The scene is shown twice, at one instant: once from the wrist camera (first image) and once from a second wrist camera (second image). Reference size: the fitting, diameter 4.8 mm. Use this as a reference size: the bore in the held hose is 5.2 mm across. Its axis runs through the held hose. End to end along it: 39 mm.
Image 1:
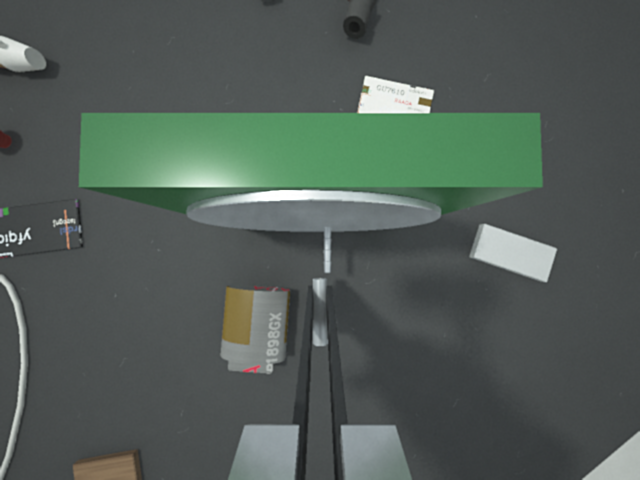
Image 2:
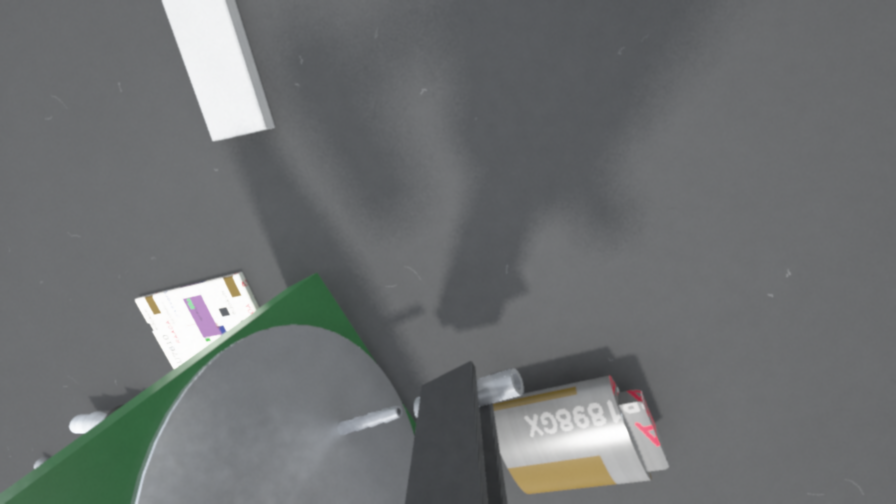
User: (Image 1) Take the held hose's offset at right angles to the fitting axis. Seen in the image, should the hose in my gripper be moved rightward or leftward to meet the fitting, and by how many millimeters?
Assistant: Rightward, 4.8 mm
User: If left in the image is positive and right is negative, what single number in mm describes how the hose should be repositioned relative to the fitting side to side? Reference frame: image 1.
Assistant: -4.8 mm
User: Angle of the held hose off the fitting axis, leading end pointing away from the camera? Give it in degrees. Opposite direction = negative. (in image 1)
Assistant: +2
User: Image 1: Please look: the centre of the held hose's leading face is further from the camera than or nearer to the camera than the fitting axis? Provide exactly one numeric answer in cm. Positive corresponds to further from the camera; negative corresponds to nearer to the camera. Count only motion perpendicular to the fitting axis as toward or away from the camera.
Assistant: +0.46
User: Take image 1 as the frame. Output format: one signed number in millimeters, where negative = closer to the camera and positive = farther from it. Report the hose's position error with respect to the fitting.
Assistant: 4.6
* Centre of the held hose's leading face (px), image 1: [319, 278]
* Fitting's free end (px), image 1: [327, 272]
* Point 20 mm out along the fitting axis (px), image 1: [327, 305]
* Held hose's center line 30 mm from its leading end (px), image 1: [320, 328]
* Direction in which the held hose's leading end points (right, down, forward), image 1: [-0.01, -1.00, 0.07]
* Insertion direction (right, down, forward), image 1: [0.00, -1.00, 0.04]
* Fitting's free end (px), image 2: [398, 411]
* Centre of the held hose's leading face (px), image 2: [420, 409]
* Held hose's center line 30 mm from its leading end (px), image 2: [492, 388]
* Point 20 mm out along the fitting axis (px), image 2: [446, 396]
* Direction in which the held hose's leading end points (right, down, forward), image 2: [-0.81, 0.39, 0.43]
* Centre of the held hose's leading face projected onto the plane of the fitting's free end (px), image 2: [410, 412]
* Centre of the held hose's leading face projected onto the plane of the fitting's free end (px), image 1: [319, 271]
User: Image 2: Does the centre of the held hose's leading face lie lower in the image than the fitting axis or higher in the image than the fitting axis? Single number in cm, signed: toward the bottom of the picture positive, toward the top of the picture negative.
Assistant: +0.15
